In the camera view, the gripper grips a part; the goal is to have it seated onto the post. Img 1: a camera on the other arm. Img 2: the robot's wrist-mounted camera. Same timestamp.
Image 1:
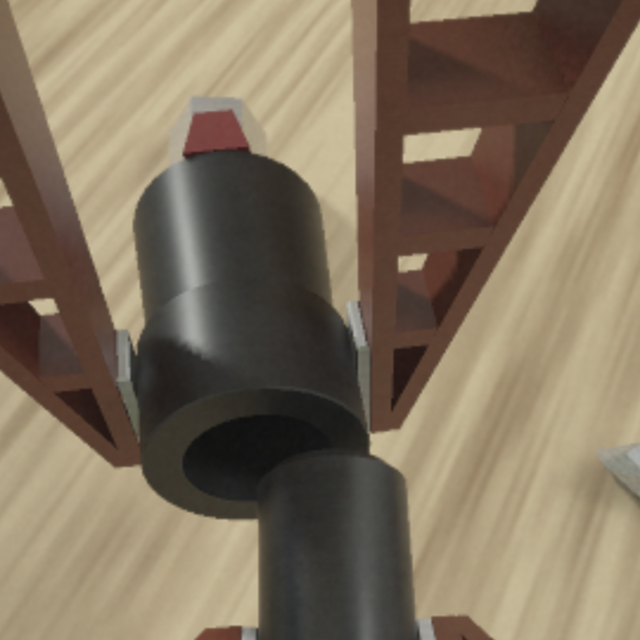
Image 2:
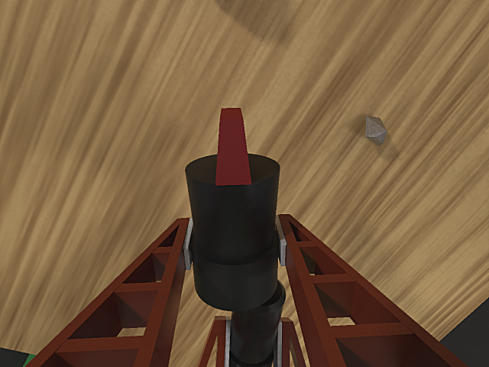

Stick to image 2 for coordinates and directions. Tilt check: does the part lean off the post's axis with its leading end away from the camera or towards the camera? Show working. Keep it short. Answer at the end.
If it were straight, the part would be seen about 42° from end-on
It's seen about 50° from end-on
Its tail end leans 50 - 42 = 8° away from the camera, so its leading end points towards the camera
Answer: towards

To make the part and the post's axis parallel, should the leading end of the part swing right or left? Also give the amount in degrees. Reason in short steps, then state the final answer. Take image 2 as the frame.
Leading end at (236, 280)
50 mm back along its center line: (232, 163)
If it were straight, that would be at (250, 172)
The difference has a component of 20.6 px left
At about 3.0 px/mm, that's 20.6 / 3.0 = 6.9 mm
Its tail end leans asin(6.9 / 50) = 8° that way, so its leading end points right
Answer: left, 8°
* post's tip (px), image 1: (332, 476)
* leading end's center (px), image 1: (258, 460)
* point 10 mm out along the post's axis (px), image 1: (329, 415)
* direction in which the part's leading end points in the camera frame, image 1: [0.17, 0.84, -0.52]
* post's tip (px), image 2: (261, 287)
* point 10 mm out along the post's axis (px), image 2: (264, 270)
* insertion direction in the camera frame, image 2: [-0.11, 0.86, 0.51]
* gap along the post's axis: 3.2 mm
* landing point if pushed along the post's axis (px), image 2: (235, 285)
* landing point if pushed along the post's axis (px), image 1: (258, 480)

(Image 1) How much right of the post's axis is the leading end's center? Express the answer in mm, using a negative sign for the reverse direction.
-10.6

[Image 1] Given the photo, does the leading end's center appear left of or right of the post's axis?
left
